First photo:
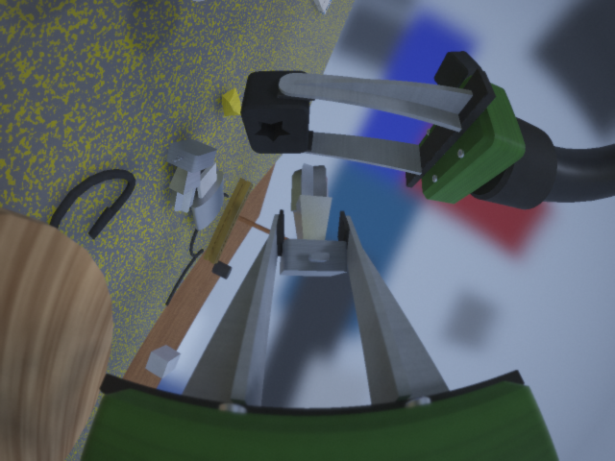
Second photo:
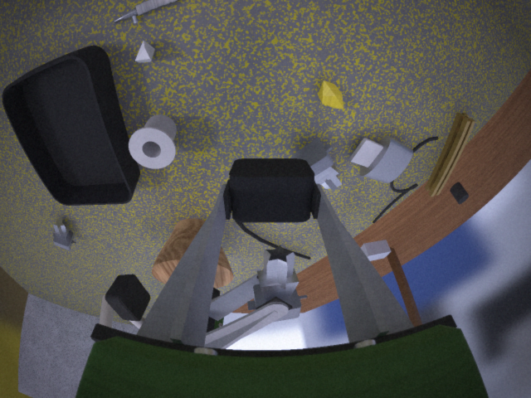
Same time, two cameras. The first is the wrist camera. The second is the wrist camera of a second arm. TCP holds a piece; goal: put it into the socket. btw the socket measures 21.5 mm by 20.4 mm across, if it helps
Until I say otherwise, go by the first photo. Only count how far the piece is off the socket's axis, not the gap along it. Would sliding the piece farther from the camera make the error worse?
Yes
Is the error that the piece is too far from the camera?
Yes
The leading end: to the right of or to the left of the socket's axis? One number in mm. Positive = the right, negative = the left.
23
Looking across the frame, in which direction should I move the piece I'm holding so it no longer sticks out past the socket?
To the left.
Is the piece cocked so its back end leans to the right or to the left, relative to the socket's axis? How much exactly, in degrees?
0.0°
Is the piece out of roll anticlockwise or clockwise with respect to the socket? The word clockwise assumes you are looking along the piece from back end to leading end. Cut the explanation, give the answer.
Clockwise
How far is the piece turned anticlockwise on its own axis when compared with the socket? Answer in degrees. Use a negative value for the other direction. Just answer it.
-8.9
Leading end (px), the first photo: (311, 170)
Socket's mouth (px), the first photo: (271, 130)
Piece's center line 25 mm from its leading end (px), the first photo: (310, 213)
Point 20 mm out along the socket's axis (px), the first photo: (269, 161)
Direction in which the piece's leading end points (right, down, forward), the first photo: [0.01, -0.97, 0.24]
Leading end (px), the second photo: (278, 253)
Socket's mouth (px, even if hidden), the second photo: (266, 206)
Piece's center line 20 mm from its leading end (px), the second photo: (277, 275)
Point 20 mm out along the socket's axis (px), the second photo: (266, 231)
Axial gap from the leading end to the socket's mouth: 21 mm
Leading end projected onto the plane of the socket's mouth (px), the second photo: (280, 225)
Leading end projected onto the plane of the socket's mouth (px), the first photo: (311, 138)
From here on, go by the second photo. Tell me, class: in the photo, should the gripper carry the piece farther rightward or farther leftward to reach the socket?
It should carry it farther leftward.
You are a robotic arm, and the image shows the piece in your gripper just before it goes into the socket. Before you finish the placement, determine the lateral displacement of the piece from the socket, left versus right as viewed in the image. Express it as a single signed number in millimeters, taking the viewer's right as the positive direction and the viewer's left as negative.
+9 mm
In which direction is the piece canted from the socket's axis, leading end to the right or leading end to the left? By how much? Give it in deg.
0.0°
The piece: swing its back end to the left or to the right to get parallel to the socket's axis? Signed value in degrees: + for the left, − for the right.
0.0
